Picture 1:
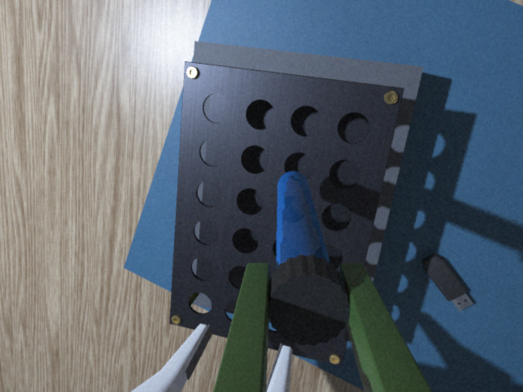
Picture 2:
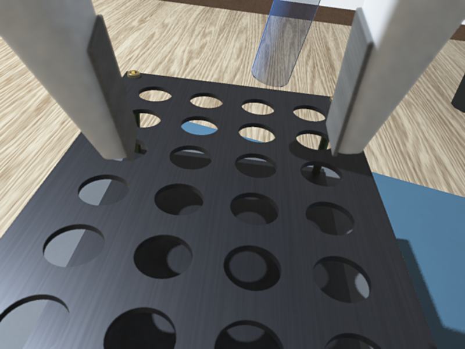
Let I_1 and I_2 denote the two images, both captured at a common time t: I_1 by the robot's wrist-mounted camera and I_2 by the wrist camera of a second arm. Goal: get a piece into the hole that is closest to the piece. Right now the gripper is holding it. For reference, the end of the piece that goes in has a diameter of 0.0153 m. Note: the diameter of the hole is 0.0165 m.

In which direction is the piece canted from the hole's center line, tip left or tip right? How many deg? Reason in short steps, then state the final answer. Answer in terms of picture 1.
Tip at [292, 185]
50 mm back along its center line: [297, 222]
If it were straight, that would be at [275, 217]
The difference has a component of 22.3 px right
At about 2.69 px/mm, that's 22.3 / 2.69 = 8.3 mm
Its rear end leans asin(8.3 / 50) = 10° that way, so its tip points left
Final answer: Left, 10 deg

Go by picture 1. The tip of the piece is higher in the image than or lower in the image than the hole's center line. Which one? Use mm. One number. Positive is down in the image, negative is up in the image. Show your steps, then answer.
Tip at [292, 185], hole at [298, 167]
Gap along the axis ≈ 26.9 mm
Pushed straight in, it lands at [299, 174]
Its miss has a component of 7.4 px down in the image
Scale that way ≈ 1.75 px/mm
Offset = 7.4 / 1.75 = 4.2 mm
Final answer: 4.2

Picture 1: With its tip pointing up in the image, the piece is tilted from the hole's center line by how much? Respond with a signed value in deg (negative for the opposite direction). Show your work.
Tip at [292, 185]
50 mm back along its center line: [297, 222]
If it were straight, that would be at [275, 217]
The difference has a component of 4.6 px down in the image
At about 2.56 px/mm, that's 4.6 / 2.56 = 1.8 mm
Its rear end leans asin(1.8 / 50) = 2° that way, so its tip points up in the image
Final answer: 2

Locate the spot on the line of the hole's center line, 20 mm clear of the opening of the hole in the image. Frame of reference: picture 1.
[294, 174]

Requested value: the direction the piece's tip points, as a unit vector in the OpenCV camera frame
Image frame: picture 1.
[0.05, -0.30, 0.95]

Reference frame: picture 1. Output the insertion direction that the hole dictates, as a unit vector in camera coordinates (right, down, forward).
[0.21, -0.26, 0.94]

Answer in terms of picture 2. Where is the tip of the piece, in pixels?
[269, 78]

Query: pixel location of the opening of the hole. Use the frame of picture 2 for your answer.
[257, 132]

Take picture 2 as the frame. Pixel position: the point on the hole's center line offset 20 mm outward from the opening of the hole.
[264, 90]

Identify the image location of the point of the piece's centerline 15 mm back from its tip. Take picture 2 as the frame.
[282, 41]

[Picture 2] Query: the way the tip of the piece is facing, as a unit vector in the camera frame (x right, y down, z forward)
[-0.26, 0.76, 0.59]

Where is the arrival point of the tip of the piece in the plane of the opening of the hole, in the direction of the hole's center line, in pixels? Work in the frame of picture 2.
[259, 137]

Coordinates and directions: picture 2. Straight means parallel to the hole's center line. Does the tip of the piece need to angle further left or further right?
Further right

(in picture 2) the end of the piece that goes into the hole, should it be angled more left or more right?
right
